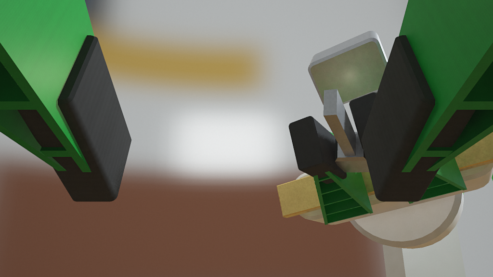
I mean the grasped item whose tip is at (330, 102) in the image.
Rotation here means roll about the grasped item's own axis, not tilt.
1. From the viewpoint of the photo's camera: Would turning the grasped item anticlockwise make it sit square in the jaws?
Yes

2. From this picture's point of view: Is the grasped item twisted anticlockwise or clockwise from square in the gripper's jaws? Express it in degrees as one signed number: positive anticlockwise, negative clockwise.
-14

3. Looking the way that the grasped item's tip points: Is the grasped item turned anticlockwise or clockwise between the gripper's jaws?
Anticlockwise

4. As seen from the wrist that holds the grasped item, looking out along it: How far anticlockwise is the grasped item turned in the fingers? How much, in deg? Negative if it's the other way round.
14
